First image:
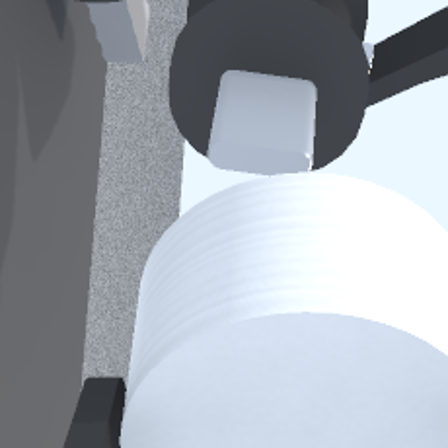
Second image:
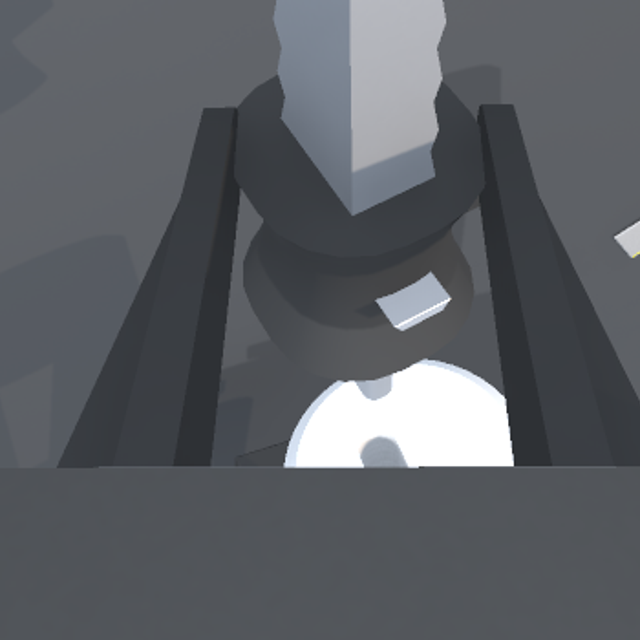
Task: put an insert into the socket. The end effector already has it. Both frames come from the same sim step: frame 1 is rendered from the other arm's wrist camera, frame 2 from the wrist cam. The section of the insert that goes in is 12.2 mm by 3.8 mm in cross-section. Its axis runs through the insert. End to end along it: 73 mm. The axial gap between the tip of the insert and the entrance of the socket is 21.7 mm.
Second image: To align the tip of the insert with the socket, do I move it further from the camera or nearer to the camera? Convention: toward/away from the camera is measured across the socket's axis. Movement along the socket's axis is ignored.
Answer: Nearer

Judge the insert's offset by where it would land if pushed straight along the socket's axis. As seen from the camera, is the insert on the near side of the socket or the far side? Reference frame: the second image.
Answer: far

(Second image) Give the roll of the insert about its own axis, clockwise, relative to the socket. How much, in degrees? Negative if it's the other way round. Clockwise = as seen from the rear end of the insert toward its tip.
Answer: -8

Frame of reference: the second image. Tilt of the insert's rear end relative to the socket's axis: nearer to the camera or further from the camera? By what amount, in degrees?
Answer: Nearer, 1 degree

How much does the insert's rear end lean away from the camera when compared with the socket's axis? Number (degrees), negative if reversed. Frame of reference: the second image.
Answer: -1

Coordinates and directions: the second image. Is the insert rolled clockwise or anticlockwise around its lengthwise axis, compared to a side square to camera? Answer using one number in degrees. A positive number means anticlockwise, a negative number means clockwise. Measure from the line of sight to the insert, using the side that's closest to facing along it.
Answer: +30

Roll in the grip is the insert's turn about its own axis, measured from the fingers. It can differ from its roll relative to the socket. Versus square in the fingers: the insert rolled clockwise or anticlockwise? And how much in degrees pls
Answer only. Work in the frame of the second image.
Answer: Anticlockwise, 30 degrees

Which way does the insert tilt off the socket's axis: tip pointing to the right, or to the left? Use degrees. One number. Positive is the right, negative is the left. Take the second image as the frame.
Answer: -5

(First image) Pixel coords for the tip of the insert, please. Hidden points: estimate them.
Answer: (259, 160)

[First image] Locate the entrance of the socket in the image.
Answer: (313, 278)

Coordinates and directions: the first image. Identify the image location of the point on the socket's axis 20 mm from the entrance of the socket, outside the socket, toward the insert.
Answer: (311, 168)

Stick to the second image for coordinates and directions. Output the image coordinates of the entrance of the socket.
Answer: (391, 477)

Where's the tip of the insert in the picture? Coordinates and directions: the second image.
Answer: (357, 361)

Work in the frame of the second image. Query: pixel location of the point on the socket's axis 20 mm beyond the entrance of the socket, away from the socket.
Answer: (378, 406)

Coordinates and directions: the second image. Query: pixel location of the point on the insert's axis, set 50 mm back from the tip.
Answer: (356, 91)

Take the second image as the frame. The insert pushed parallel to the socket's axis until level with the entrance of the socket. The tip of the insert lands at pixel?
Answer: (373, 440)

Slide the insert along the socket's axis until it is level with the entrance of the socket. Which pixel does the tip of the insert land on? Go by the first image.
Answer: (256, 278)

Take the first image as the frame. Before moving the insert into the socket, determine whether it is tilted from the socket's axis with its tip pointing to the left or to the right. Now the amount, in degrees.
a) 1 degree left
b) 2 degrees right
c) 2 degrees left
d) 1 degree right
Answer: c

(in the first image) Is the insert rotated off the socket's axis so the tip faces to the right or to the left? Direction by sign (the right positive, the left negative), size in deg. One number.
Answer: -2

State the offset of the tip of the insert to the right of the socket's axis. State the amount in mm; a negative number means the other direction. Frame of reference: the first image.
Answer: -5.9

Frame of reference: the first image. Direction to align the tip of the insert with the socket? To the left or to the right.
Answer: Right

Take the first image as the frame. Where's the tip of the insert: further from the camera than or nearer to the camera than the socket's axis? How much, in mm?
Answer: 0.0 mm
